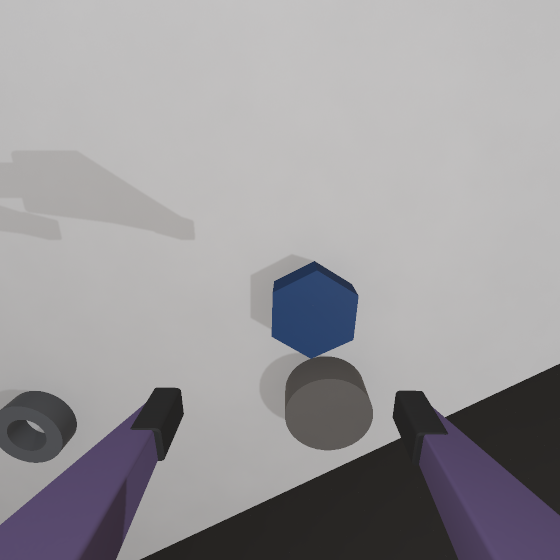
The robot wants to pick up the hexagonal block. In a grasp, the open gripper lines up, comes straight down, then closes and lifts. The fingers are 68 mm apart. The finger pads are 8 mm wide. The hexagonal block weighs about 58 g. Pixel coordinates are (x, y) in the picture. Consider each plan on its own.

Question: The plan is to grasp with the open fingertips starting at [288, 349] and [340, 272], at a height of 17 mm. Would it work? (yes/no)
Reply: yes

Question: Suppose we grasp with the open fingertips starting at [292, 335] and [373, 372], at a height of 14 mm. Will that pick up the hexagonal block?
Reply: No.

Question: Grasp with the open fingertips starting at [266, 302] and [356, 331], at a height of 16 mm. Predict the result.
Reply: It's held firmly, and lifts cleanly.

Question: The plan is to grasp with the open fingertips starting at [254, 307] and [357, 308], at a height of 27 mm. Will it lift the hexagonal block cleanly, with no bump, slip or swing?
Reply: No.

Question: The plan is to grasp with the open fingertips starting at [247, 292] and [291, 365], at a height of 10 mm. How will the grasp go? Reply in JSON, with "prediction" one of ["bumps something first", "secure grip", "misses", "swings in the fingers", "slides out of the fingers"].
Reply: {"prediction": "bumps something first"}

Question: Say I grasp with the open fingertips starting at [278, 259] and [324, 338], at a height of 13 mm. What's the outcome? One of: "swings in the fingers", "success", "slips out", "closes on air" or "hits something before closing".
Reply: hits something before closing

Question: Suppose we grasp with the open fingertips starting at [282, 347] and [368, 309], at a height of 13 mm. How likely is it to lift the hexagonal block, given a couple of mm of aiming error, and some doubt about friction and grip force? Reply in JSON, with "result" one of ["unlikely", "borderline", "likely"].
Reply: {"result": "borderline"}
